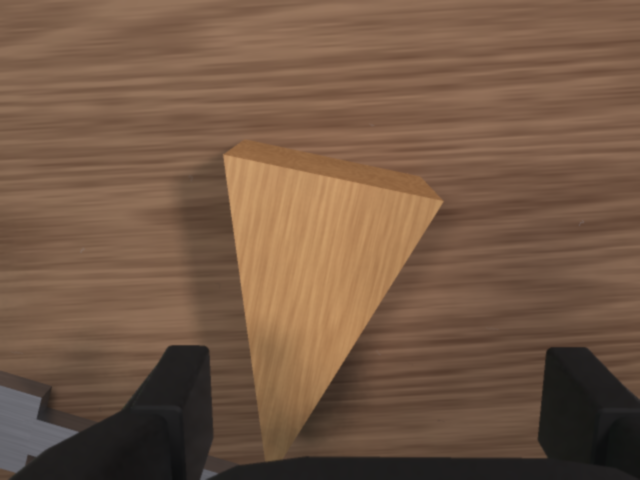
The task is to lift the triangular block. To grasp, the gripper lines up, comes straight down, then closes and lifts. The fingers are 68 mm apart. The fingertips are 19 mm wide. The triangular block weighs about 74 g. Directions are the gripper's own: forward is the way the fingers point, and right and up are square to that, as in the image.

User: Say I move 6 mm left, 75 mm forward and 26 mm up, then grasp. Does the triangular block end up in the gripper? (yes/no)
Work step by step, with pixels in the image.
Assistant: Open fingertips: (232, 203) and (449, 203)
Their height above the table: 15 mm
Way in: clear.
The fingers overlap it by 29 mm from their tips.
Width at the pads: 56 mm
Once gripped, the pads press on it head-on.
Weight: about 74 g
Center of mass: (312, 265), 22 mm horizontally from the middle of where it's gripped
The pads can hold that.
Answer: yes

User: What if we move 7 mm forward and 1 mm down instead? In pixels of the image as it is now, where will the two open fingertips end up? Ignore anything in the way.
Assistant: (218, 381) and (529, 383)

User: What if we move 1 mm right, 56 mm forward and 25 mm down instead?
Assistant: (253, 378) and (477, 379)

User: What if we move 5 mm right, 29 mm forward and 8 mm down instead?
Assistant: (253, 364) and (520, 366)

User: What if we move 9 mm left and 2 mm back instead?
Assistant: (164, 399) and (499, 401)

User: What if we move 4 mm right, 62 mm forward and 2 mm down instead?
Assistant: (260, 299) and (484, 300)

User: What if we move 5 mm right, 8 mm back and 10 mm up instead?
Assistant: (226, 365) and (583, 367)
